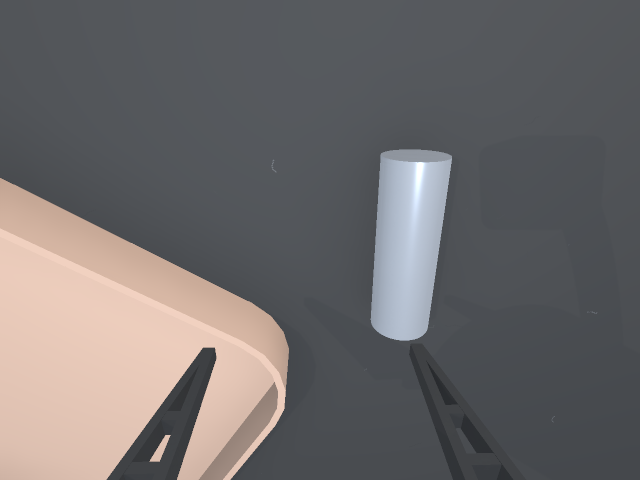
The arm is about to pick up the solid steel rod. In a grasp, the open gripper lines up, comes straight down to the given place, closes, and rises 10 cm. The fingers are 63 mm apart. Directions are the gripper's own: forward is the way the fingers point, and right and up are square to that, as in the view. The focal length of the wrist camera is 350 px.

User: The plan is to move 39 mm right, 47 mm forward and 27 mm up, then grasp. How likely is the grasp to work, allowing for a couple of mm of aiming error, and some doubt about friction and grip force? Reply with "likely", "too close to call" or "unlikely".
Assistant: likely
